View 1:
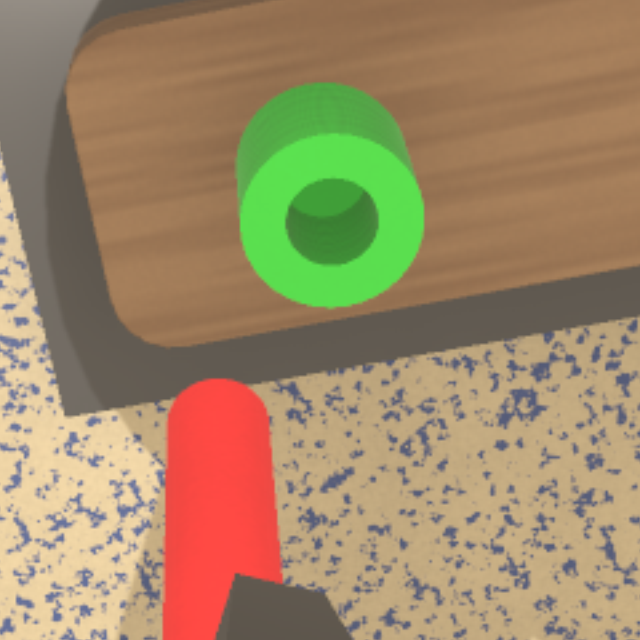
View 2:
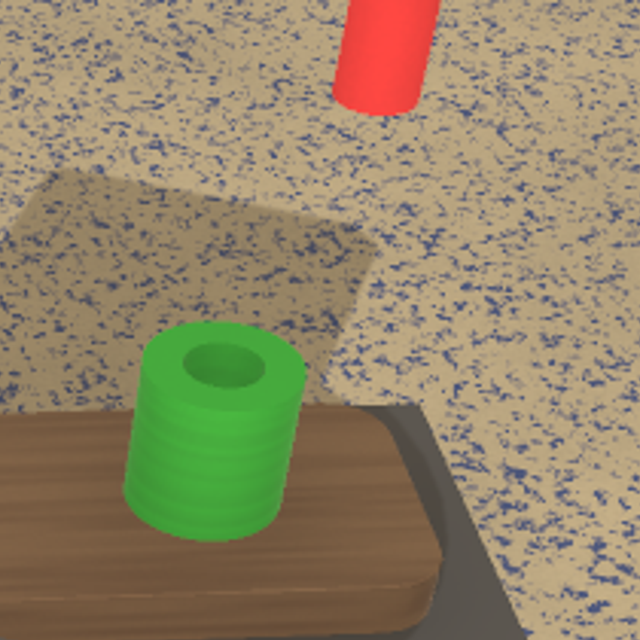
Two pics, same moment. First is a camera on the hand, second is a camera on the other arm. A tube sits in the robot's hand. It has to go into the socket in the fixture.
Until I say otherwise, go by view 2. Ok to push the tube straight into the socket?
No. Shift the tube 11 mm left and 10 mm toward the camera. Then push it straight in.
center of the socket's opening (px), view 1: [332, 222]
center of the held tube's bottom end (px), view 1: [218, 425]
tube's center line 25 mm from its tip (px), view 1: [222, 562]
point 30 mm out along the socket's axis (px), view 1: [353, 339]
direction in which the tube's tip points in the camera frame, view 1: [0.00, -0.41, 0.91]
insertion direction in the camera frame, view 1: [0.00, -0.41, 0.91]
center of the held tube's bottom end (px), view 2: [375, 95]
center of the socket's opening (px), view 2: [224, 365]
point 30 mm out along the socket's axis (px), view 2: [266, 122]
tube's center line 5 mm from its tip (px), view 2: [384, 51]
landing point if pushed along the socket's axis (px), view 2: [326, 331]
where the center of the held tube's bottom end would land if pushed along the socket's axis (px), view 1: [214, 301]
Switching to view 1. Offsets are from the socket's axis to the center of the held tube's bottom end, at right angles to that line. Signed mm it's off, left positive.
13 mm
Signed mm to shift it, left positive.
-13 mm
